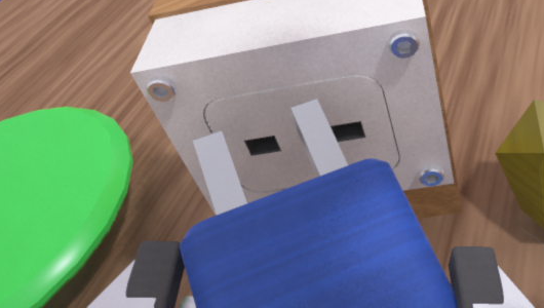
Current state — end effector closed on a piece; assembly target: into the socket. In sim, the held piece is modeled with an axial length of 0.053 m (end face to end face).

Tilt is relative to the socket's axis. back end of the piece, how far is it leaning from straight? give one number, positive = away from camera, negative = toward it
+16.9°
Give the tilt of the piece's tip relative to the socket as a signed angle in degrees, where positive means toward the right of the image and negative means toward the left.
-26.6°
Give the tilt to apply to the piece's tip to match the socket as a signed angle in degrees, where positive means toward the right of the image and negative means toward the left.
+26.6°
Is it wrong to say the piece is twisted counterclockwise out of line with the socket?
Yes
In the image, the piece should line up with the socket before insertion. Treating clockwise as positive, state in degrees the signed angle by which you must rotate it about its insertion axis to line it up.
-14.2°
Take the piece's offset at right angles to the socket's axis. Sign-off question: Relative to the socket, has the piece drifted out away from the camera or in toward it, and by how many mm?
In toward the camera, 13.8 mm
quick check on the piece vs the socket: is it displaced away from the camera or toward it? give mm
toward the camera, 13.8 mm
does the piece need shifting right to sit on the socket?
yes
